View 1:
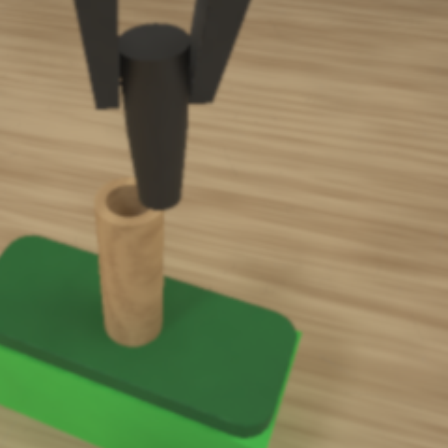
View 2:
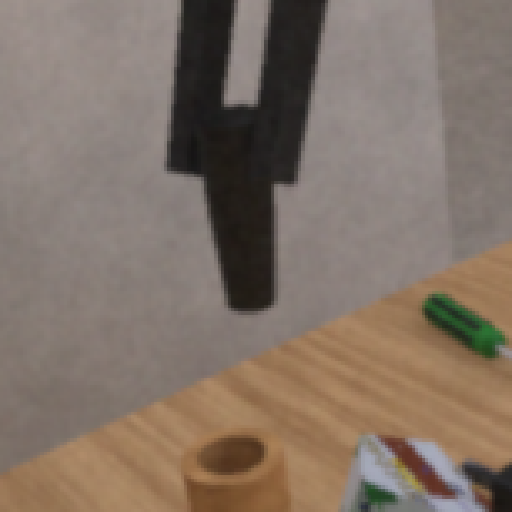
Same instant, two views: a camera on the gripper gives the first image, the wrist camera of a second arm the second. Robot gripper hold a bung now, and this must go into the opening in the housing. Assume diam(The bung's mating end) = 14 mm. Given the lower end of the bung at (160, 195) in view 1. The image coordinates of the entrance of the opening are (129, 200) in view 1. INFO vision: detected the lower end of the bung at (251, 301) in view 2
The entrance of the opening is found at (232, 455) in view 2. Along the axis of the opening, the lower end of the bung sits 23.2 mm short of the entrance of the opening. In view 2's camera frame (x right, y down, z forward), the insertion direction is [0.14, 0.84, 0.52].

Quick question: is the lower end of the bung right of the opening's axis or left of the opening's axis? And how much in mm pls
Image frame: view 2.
Right, 9.2 mm

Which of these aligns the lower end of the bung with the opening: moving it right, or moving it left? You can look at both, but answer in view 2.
Left

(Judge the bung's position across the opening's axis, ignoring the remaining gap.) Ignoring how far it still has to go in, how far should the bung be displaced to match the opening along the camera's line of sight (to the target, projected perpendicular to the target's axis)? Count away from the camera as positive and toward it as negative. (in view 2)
-23.0 mm

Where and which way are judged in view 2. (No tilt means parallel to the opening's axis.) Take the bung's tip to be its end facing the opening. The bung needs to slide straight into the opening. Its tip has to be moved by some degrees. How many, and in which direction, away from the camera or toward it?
2 degrees, toward the camera.

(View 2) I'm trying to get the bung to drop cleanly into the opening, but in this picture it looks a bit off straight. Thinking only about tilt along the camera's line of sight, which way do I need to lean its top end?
Away from the camera

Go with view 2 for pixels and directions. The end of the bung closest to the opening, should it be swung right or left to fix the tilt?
It should be swung right.

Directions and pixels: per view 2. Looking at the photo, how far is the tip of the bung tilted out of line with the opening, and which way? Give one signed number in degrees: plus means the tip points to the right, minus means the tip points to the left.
-2°
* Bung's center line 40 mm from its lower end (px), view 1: (153, 50)
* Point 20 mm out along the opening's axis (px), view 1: (127, 148)
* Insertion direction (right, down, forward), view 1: [0.03, 0.68, 0.73]
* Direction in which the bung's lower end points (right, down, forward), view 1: [0.08, 0.68, 0.73]
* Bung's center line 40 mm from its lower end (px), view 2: (232, 125)
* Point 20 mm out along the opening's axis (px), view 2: (217, 371)
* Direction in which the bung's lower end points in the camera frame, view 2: [0.11, 0.83, 0.54]
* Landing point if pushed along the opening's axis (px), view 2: (265, 393)
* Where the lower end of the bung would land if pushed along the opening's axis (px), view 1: (159, 257)

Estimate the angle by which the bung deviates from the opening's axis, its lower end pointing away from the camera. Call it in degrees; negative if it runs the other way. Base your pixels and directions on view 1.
0
